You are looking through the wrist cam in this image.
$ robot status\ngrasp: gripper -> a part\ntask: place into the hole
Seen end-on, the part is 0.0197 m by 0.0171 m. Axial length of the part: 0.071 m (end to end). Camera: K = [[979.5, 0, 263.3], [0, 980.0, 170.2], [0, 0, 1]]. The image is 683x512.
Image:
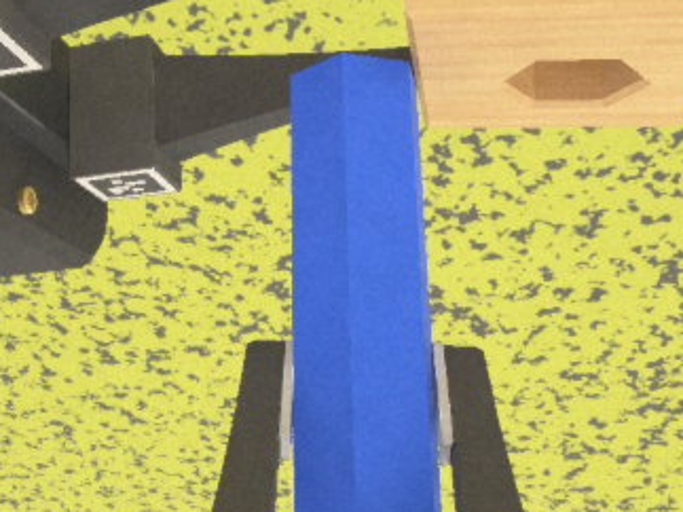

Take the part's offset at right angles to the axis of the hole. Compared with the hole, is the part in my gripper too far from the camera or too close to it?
It's too close to the camera.

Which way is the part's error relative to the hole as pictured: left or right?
Left

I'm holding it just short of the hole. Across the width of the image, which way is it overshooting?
To the left.

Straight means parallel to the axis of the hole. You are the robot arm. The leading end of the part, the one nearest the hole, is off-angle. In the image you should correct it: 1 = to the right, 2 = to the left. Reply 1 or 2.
1

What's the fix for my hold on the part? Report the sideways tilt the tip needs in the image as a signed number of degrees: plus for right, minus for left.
4.4°

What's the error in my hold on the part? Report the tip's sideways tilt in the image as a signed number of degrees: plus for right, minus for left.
-4.4°

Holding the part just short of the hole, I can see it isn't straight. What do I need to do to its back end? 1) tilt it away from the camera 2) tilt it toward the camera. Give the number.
1
